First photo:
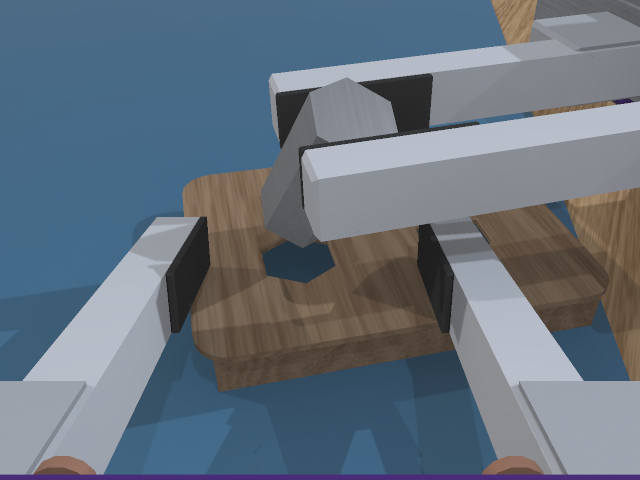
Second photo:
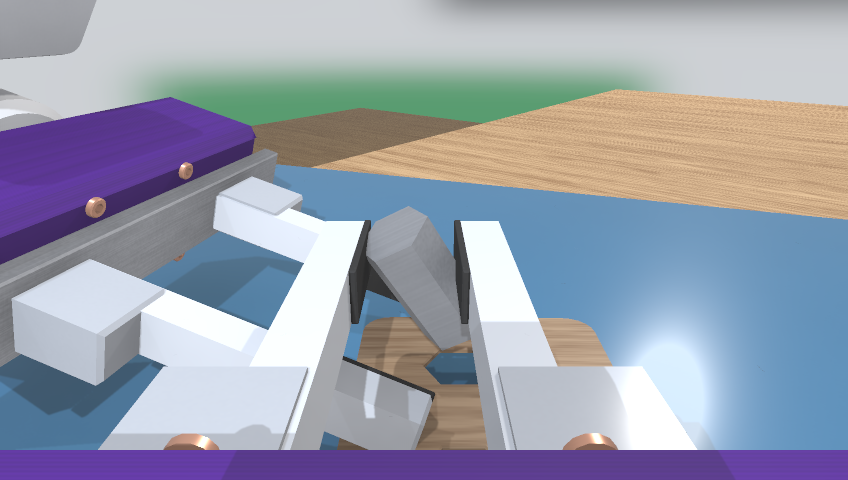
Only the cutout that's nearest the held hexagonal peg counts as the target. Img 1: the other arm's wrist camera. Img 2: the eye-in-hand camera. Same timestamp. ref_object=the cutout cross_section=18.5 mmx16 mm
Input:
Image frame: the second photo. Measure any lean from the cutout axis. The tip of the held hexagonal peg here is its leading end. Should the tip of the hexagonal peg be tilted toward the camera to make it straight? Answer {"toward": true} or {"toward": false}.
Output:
{"toward": true}

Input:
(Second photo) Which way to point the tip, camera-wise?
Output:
Toward the camera.
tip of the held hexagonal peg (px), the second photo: x=455, y=322
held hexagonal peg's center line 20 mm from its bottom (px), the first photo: x=329, y=159
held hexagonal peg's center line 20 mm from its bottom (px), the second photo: x=419, y=270
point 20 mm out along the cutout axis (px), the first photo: x=295, y=182
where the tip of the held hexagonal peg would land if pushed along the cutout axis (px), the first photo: x=299, y=258
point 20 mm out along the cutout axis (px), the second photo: x=459, y=299

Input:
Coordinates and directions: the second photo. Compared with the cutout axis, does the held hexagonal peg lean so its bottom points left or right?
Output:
right

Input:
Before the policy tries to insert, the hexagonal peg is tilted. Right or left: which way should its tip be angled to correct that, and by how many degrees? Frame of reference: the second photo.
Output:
Left, 26 degrees
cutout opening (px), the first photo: x=298, y=256
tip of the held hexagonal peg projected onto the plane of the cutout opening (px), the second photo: x=454, y=365
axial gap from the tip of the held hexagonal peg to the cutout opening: 13.4 mm

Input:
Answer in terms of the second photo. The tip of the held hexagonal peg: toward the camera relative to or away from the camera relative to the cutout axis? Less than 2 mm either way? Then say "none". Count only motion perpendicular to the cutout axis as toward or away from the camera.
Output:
none
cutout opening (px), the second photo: x=457, y=364
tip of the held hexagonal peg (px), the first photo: x=297, y=211
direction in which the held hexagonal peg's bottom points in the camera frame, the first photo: [-0.34, 0.45, 0.83]
